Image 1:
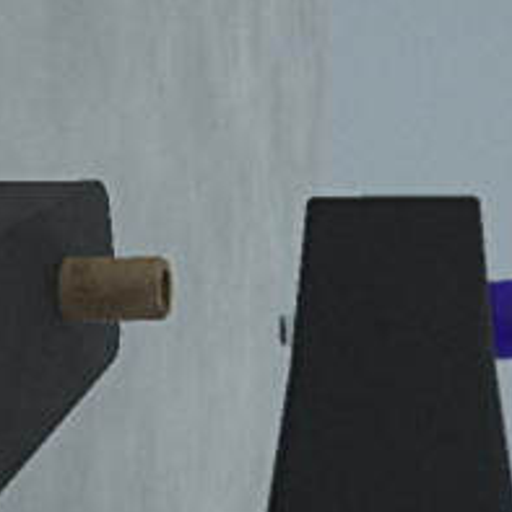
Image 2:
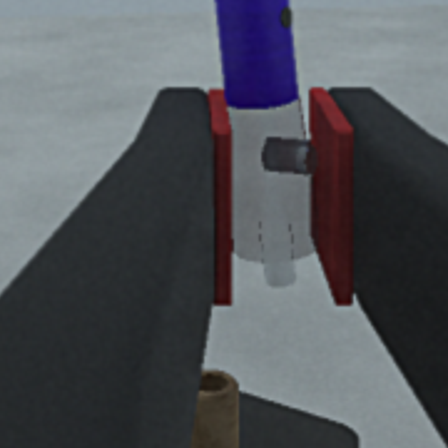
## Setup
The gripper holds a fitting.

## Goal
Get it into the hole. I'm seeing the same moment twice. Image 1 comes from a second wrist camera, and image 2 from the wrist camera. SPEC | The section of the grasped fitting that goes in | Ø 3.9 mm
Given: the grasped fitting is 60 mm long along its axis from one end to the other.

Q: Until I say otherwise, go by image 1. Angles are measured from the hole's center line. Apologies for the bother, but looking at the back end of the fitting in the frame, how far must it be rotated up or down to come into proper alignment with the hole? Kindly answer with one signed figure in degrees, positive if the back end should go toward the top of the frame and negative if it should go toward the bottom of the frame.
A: -2°
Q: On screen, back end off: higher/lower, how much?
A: Higher, 2°
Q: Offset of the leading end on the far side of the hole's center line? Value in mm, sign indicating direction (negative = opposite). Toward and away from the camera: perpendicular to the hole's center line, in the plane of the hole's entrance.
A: 7.5
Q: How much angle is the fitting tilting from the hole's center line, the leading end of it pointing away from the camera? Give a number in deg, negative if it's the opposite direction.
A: 6
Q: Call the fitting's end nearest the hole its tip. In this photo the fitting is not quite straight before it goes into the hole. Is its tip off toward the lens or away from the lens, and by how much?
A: Away from the lens, 6°
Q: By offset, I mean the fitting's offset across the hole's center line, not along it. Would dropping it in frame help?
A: No
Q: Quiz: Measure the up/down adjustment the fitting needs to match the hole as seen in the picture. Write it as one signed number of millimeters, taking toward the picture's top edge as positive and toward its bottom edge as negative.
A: +4.9 mm
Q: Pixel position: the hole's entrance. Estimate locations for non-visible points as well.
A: [165, 288]
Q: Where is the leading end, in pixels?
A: [282, 330]
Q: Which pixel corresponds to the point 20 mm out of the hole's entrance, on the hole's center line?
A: [347, 286]
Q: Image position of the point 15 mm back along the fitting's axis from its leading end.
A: [409, 324]
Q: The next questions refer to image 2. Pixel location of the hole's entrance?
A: [210, 382]
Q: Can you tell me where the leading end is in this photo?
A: [280, 280]
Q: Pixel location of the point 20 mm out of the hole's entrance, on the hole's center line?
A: [209, 219]
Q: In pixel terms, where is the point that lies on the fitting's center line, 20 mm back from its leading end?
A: [264, 122]
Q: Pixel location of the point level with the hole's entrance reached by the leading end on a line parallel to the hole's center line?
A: [280, 376]
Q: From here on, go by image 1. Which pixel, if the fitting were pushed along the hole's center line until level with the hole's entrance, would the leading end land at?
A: [181, 331]
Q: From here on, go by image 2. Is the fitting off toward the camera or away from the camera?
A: away from the camera
